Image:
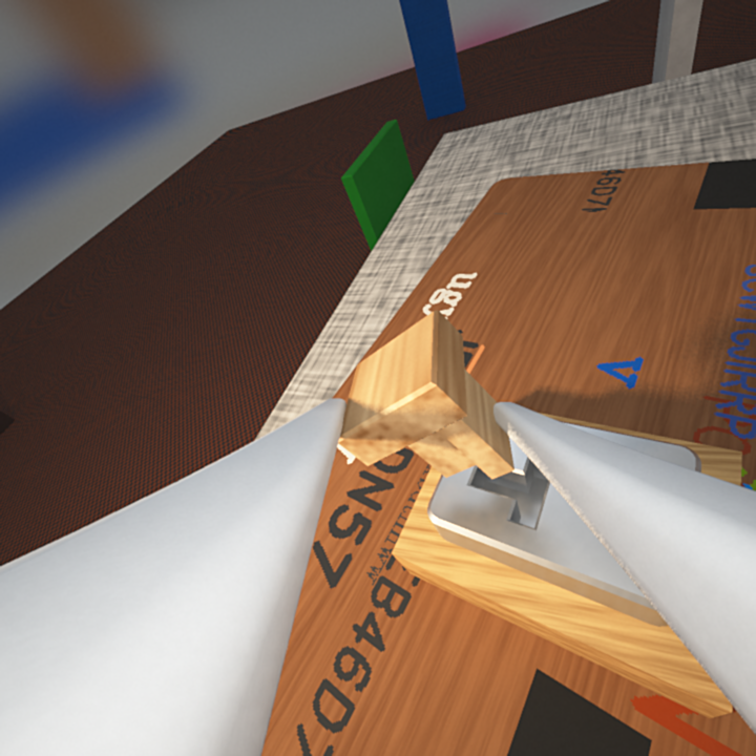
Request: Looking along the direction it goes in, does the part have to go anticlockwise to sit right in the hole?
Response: No
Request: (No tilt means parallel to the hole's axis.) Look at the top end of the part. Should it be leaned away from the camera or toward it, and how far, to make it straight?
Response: Toward the camera, 13 degrees
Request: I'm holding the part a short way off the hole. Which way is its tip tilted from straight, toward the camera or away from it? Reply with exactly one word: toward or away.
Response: toward
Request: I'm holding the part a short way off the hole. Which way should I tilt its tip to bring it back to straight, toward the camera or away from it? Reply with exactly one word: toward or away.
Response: away
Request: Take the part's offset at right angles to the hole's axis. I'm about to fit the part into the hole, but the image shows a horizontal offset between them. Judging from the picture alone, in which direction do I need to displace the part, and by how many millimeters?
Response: Right, 7 mm.
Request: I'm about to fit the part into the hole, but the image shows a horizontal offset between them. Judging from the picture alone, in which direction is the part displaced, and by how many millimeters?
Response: Left, 7 mm.
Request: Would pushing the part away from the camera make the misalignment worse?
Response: Yes
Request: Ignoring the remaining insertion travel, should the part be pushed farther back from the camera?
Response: No.
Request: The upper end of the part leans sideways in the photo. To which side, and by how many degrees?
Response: Left, 23°
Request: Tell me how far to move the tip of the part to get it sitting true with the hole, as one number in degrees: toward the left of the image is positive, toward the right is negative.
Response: 23°
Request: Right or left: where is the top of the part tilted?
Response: left
